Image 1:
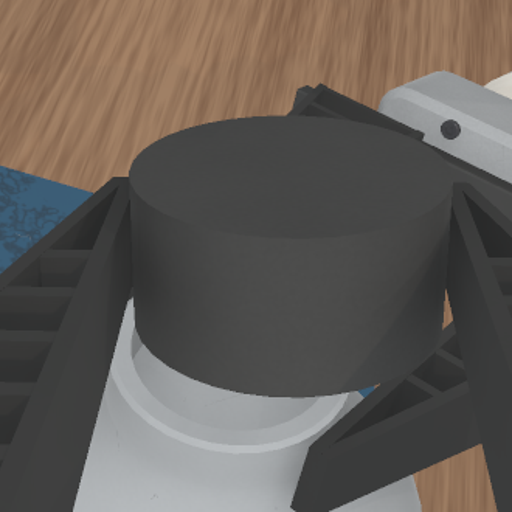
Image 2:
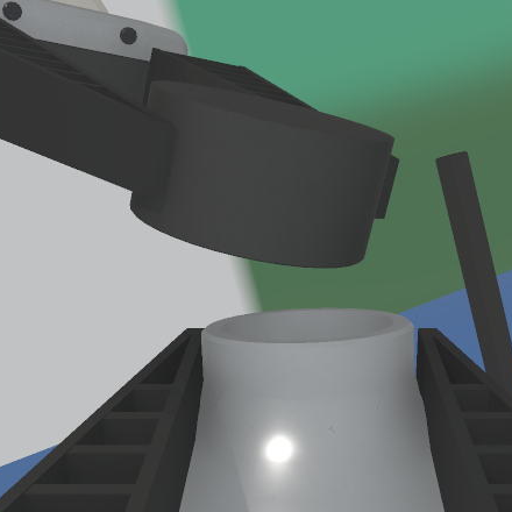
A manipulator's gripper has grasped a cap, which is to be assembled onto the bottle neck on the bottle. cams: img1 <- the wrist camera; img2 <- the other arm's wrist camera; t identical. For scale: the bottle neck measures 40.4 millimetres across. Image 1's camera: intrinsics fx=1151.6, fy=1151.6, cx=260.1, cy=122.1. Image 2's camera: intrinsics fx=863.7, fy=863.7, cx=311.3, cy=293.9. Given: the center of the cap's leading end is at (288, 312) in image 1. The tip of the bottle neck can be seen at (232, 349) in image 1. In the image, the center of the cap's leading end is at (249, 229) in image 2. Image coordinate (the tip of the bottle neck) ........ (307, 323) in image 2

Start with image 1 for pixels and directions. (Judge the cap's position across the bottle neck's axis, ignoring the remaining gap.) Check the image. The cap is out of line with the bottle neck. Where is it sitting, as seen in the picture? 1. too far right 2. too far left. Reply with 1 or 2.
1

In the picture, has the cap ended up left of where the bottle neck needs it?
No

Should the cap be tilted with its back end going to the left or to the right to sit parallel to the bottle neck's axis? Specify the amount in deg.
9° right

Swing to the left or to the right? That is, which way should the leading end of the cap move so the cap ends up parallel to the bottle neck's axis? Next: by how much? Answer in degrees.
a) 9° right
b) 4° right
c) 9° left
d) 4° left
c

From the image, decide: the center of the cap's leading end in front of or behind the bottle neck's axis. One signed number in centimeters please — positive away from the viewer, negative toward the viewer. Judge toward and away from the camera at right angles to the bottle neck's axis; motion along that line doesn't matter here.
-0.79

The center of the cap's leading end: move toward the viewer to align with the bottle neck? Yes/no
no

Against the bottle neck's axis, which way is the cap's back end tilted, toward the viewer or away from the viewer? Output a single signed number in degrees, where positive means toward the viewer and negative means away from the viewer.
-15

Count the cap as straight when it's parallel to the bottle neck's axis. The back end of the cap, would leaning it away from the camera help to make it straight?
No
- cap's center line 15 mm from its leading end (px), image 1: (289, 220)
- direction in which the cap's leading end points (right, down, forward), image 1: [-0.01, 0.94, 0.34]
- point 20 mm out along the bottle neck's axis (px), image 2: (303, 218)
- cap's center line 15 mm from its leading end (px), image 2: (265, 152)
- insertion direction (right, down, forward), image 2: [0.04, 0.99, 0.13]
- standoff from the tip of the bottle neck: 1.82 cm
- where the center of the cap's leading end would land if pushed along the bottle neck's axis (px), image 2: (253, 322)
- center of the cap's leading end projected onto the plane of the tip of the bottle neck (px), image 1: (271, 394)

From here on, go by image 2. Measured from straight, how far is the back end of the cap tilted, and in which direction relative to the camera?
9°, toward the camera

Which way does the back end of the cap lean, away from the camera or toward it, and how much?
Toward the camera, 9 degrees.
